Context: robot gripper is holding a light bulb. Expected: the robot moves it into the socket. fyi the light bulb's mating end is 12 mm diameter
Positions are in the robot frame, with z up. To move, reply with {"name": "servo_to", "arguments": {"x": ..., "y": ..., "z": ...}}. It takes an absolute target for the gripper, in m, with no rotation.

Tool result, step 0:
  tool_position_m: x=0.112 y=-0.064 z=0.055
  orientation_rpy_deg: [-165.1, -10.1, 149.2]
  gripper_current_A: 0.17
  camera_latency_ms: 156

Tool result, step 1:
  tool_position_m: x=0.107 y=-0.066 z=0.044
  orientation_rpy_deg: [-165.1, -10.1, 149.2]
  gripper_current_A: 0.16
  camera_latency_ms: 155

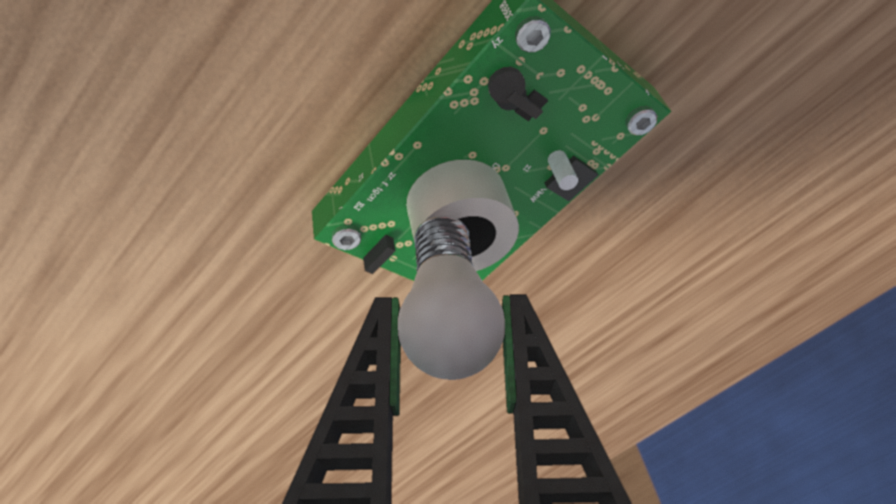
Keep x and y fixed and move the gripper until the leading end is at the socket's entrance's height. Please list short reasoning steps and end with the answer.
Now at x=0.107 y=-0.066 z=0.044
Move by x=0.000 y=0.000 z=-0.001
x: 0.107 + 0.000 = 0.107
y: -0.066 + 0.000 = -0.066
z: 0.044 - 0.001 = 0.043
Answer: {"name": "servo_to", "arguments": {"x": 0.107, "y": -0.066, "z": 0.043}}
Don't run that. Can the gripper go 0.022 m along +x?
{"name": "servo_to", "arguments": {"x": 0.129, "y": -0.066, "z": 0.044}}
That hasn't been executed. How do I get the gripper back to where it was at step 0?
{"name": "servo_to", "arguments": {"x": 0.112, "y": -0.064, "z": 0.055}}
